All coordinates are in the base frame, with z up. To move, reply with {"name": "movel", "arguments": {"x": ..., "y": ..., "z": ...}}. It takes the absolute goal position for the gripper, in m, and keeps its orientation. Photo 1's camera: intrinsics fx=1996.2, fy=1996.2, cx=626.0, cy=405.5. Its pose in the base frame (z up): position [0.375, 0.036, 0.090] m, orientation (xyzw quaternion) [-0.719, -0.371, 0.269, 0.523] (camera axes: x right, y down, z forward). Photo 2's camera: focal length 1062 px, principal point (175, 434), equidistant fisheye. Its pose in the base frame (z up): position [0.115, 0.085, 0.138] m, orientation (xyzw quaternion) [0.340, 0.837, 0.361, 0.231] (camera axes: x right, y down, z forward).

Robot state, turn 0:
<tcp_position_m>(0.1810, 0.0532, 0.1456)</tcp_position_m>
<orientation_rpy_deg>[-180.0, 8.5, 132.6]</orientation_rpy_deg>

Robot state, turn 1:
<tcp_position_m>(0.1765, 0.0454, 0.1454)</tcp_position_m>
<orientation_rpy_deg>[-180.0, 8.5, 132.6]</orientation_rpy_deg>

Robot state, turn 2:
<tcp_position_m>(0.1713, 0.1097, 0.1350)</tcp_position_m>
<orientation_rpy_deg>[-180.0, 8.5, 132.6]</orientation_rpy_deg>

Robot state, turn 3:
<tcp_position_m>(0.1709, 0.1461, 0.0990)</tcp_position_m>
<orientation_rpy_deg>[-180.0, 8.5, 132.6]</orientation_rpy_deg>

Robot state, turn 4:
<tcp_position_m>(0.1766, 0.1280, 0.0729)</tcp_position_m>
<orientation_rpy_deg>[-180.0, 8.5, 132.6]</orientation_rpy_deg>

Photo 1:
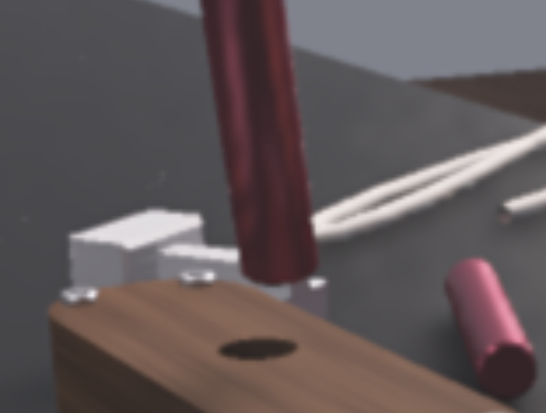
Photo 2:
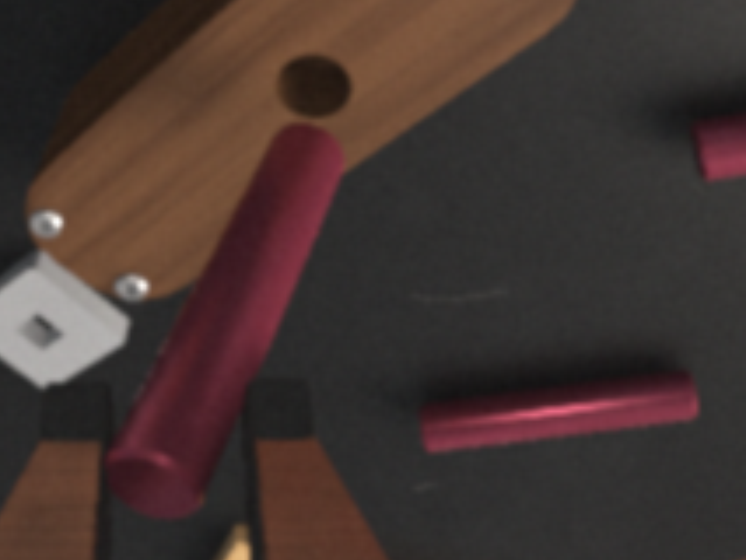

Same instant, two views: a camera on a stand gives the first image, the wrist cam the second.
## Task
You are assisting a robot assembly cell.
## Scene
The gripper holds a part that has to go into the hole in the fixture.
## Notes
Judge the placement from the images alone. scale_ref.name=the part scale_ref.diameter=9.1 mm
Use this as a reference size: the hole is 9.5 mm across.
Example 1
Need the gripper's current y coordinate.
0.1280 m
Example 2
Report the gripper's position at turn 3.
(0.1709, 0.1461, 0.0990)
